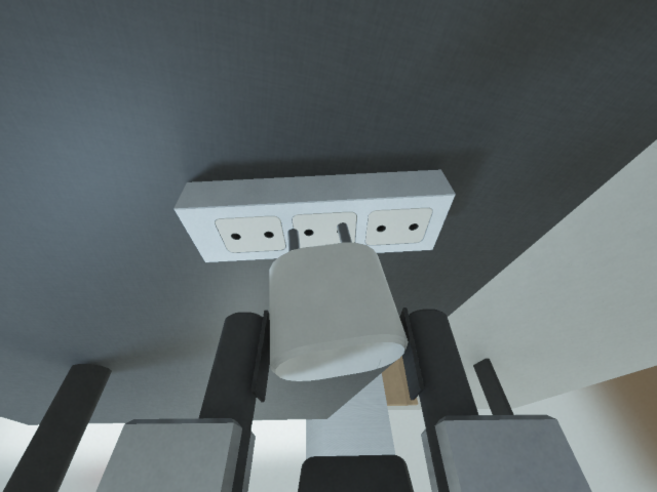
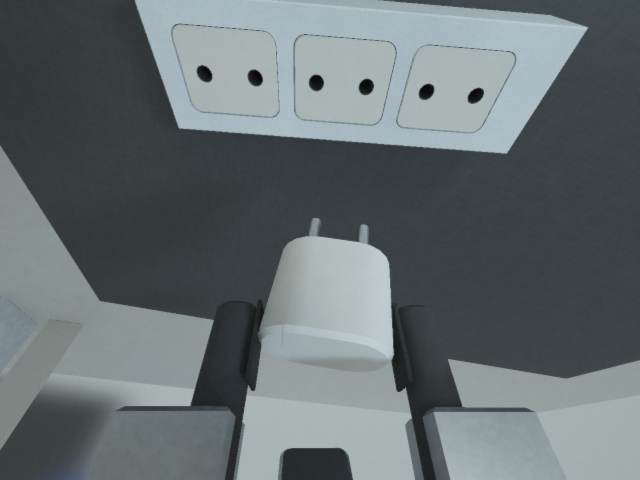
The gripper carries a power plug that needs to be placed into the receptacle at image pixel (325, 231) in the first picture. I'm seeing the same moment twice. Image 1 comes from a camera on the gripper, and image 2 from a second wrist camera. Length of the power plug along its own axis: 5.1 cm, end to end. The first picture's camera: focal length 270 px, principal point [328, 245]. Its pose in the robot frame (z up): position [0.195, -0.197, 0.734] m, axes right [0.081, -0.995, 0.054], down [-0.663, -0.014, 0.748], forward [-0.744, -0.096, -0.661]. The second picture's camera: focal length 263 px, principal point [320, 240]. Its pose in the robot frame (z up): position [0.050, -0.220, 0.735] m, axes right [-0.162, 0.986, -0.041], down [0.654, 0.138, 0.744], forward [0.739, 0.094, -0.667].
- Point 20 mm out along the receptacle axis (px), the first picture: [327, 258]
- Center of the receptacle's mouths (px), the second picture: [341, 85]

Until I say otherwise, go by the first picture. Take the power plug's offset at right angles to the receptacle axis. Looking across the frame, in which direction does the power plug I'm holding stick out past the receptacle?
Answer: To the left.

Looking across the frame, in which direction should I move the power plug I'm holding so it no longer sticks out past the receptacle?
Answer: To the right.
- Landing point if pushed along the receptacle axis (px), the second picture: [338, 172]
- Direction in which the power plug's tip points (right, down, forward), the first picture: [-0.15, -0.74, 0.65]
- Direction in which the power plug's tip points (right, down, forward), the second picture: [0.14, -0.73, 0.67]
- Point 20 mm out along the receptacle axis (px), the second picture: [342, 106]
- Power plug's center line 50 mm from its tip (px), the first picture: [340, 361]

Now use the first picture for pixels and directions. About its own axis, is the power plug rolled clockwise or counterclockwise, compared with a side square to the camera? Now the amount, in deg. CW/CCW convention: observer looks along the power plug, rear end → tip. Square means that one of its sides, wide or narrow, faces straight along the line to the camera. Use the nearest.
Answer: Clockwise, 4 degrees
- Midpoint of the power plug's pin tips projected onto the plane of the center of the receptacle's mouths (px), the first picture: [315, 175]
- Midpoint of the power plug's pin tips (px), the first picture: [317, 228]
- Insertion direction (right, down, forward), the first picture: [-0.05, -0.75, 0.66]

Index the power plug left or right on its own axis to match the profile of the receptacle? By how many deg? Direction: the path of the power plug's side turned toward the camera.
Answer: 0 degrees
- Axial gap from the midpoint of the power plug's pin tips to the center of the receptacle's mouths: 35.9 mm
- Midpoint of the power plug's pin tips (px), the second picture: [339, 224]
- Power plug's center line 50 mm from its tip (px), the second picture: [323, 352]

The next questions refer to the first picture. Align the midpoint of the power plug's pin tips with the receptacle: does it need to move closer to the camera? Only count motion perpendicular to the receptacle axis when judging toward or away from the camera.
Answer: No

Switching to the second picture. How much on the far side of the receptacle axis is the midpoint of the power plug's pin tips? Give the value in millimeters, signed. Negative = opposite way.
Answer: 38.6
